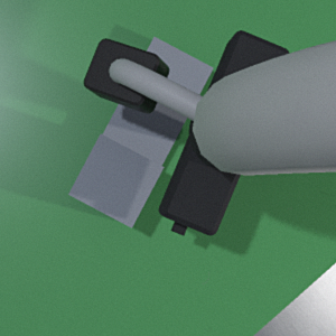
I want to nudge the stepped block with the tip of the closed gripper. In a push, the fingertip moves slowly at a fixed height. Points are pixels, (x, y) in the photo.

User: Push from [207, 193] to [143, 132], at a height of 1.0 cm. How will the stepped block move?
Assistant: It slides, and turns counterclockwise by about 20° (seen from above).
